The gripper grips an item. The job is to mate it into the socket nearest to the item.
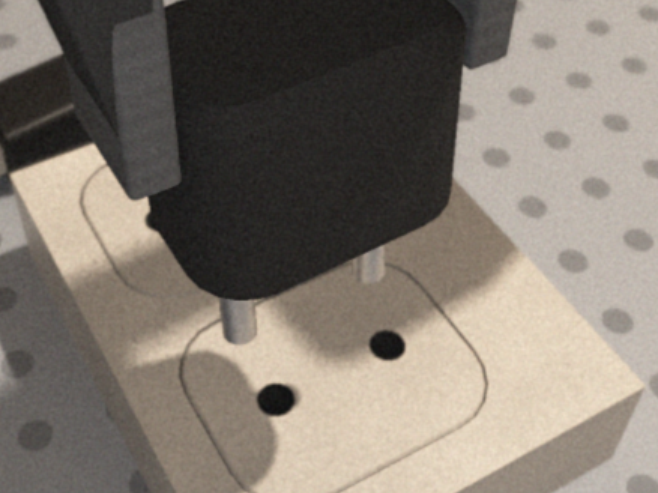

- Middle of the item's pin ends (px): (305, 302)
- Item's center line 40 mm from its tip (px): (295, 54)
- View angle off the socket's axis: 33 deg
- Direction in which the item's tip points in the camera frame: [0.04, 0.74, 0.68]
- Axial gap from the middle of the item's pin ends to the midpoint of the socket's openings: 22 mm
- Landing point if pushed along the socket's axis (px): (301, 393)

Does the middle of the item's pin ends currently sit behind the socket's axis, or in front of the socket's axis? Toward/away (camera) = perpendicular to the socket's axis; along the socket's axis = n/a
In front

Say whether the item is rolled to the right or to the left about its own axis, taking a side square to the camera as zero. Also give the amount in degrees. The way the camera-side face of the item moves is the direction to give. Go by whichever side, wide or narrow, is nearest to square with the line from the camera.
Right, 28 deg

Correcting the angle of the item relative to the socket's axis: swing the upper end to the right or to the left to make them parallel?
Right

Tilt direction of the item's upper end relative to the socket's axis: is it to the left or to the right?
Left

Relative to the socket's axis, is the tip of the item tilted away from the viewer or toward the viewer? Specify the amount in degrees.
Toward, 3 deg

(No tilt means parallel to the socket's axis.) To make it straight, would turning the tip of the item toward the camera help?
No
